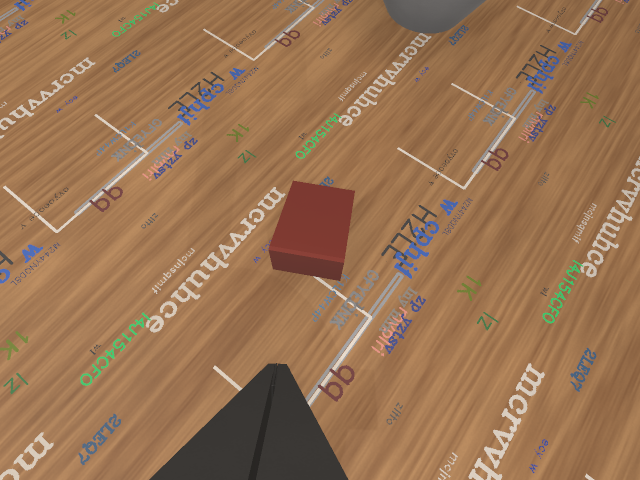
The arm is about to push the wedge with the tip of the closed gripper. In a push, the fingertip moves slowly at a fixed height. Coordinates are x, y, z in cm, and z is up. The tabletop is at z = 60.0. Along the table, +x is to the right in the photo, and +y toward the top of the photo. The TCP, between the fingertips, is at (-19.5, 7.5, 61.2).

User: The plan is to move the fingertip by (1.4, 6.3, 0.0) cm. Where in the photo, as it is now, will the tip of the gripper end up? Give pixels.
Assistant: (312, 237)

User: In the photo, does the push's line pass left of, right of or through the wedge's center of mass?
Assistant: Through it

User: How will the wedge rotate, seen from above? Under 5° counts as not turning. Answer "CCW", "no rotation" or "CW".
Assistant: no rotation
